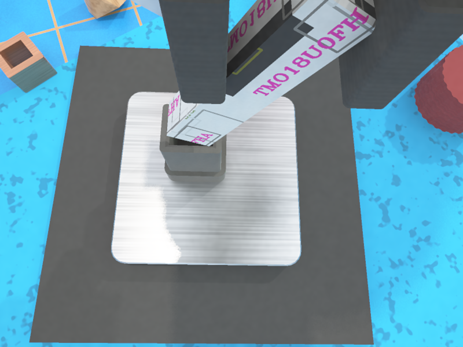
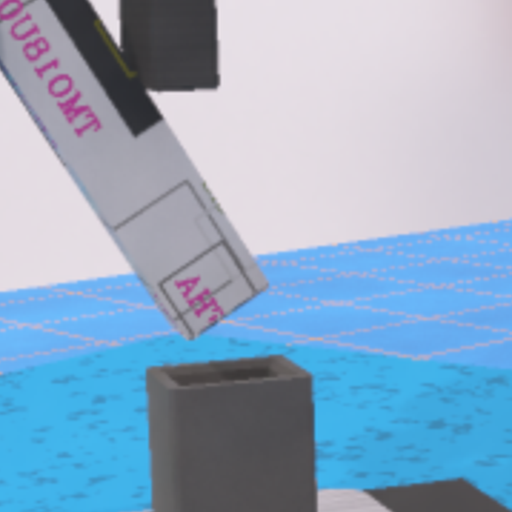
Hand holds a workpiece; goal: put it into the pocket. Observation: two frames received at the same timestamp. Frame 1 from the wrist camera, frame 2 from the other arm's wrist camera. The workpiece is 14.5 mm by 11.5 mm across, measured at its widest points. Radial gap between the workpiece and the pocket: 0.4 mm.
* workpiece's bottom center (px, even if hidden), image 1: (188, 125)
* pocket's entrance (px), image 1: (191, 128)
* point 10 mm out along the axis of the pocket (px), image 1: (189, 115)
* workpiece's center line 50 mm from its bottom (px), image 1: (299, 25)
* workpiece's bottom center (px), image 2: (221, 308)
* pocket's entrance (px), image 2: (227, 371)
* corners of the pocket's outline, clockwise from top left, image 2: (167, 368), (267, 359), (289, 374), (186, 384)
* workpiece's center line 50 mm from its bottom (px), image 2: (34, 20)
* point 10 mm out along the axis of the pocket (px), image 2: (225, 304)
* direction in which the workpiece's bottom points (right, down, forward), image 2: [0.48, 0.81, 0.34]
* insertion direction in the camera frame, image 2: [0.03, 0.99, 0.14]
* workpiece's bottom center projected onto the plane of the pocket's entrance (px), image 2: (223, 367)
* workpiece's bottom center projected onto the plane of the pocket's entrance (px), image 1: (190, 136)
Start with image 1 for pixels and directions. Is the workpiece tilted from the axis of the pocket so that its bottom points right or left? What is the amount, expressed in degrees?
left, 30°
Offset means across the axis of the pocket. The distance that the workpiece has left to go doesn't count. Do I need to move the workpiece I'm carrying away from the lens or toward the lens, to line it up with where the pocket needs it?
I need to move it away from the lens.
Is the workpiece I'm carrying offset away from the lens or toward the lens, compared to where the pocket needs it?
It's offset toward the lens.
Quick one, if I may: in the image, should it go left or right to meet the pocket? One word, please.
right
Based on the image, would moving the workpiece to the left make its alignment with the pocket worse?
Yes
